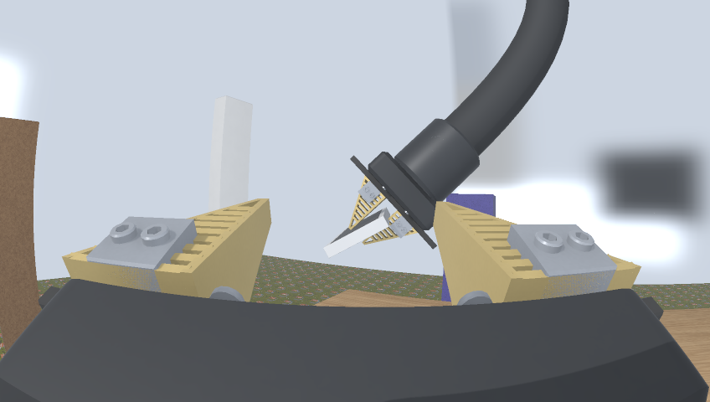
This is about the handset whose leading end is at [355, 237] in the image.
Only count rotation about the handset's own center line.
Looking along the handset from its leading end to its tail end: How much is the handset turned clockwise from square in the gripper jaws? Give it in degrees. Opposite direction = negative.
14
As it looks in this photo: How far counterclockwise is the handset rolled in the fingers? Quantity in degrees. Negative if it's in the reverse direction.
-14
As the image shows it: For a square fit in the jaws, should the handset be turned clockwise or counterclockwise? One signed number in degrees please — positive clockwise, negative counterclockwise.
-14
